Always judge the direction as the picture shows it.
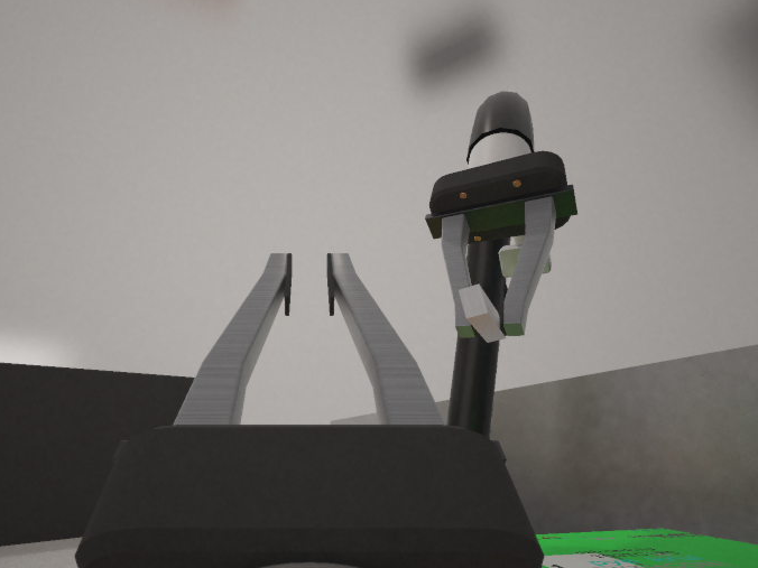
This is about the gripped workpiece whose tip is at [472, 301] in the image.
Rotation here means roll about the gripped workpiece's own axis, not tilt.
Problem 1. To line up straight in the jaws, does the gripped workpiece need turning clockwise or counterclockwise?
clockwise
